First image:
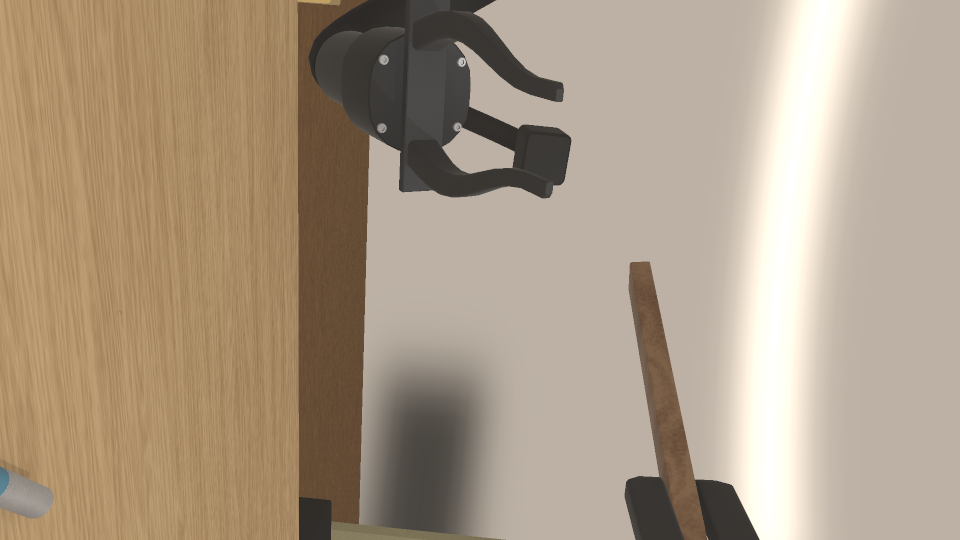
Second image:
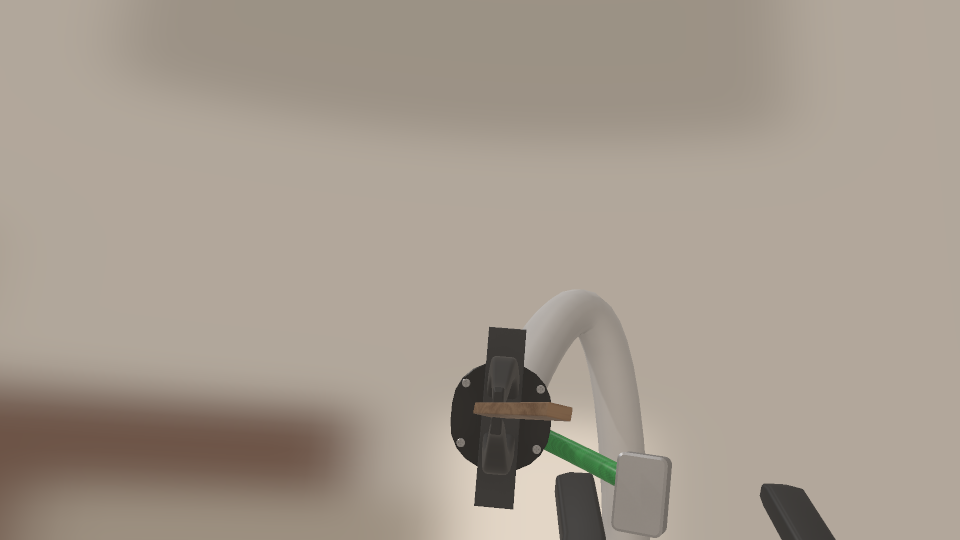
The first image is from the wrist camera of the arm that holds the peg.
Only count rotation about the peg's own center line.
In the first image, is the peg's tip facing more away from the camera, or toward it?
Away

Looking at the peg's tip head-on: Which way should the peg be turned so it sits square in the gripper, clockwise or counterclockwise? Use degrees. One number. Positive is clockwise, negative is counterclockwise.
-7
